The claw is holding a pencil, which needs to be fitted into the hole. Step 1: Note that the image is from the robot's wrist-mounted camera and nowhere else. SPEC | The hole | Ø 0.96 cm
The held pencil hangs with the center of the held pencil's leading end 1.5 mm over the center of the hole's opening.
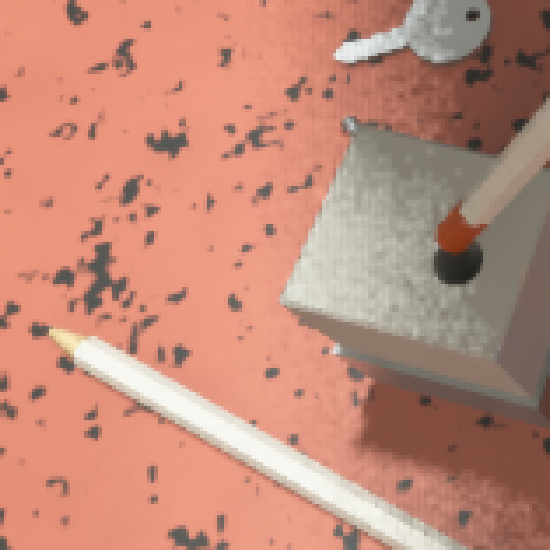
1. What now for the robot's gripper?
Tilt the pencil's upper end 31 degrees to the left and 9 degrees toward the bottom of the picture, pivoting on its bottom. Move the pencil 2 mm to the right and 4 mm toward the bottom of the picture. Then guide it straight in.
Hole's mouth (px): (458, 260)
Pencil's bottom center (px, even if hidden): (451, 237)
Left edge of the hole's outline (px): (433, 260)
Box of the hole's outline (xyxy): [433, 236, 483, 286]
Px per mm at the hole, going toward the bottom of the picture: 5.3
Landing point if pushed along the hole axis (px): (453, 239)
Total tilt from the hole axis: 33 degrees
